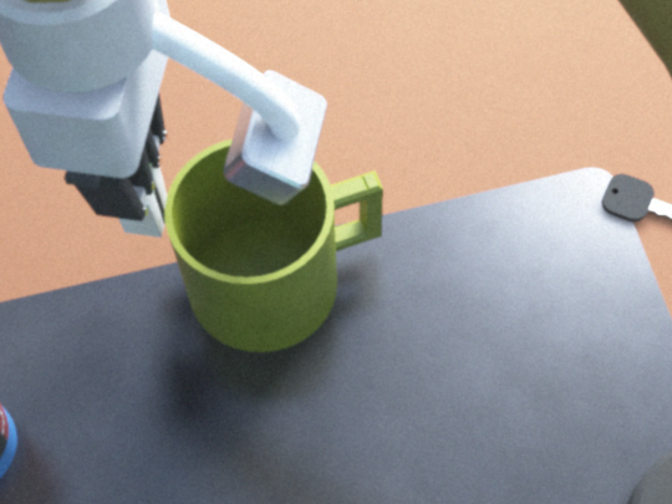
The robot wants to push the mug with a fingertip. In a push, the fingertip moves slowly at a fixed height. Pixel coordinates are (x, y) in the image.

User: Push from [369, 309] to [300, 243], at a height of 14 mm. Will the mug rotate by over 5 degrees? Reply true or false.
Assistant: true
